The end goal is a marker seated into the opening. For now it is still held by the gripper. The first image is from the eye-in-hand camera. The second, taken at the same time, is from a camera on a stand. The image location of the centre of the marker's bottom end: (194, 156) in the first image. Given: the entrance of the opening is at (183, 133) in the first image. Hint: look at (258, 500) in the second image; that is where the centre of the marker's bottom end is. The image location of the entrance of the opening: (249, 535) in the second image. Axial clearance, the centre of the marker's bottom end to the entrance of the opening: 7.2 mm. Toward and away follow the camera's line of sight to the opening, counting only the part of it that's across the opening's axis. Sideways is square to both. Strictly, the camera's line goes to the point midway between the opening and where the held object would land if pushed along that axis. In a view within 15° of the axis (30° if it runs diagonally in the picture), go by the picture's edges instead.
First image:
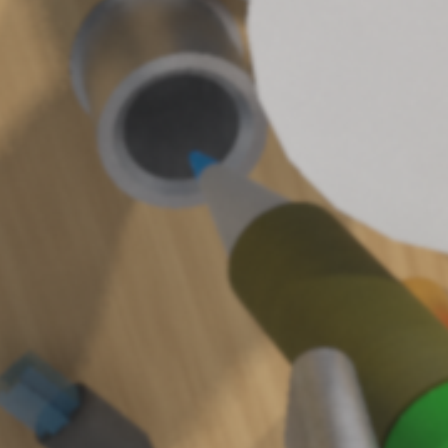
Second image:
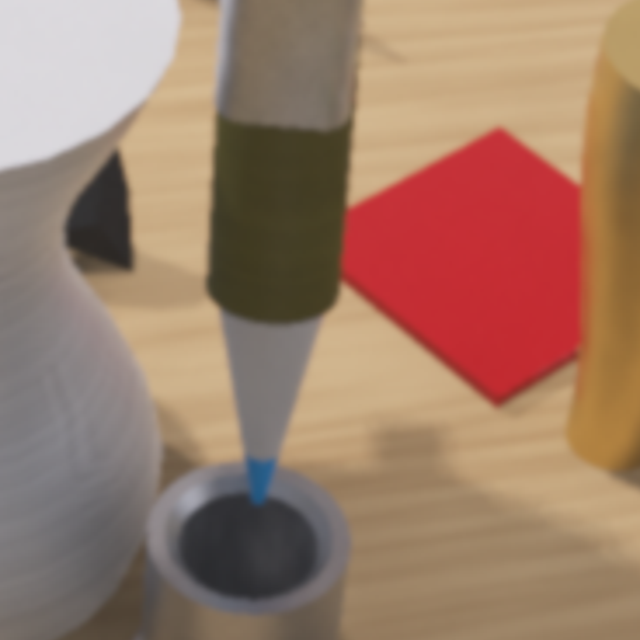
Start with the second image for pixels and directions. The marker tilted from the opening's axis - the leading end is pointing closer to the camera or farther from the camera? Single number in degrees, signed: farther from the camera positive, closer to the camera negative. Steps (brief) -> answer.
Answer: If it were straight, the marker would be seen about 42° from end-on
It's seen about 54° from end-on
Its rear end leans 54 - 42 = 12° farther from the camera, so its leading end points closer to the camera
So: -12

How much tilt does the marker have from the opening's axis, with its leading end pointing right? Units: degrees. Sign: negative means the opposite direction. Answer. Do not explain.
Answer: 1

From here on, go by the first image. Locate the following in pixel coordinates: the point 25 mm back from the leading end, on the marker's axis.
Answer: (254, 223)

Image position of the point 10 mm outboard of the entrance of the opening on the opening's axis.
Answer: (193, 159)

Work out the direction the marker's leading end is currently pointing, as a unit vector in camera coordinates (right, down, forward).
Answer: [-0.30, -0.43, 0.85]

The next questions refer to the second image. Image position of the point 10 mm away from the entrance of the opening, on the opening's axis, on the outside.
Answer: (253, 490)

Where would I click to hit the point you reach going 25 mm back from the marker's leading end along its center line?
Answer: (268, 356)

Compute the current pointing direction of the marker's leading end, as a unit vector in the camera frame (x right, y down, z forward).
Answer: [-0.06, 0.85, 0.52]

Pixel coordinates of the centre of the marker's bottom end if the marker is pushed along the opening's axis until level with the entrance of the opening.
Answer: (255, 532)

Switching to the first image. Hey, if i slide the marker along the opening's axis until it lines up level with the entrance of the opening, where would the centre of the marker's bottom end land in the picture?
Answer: (187, 137)

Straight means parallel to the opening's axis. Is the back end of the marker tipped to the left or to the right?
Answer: right

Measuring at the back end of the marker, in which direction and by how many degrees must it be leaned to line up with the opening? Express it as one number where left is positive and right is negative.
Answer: +12°
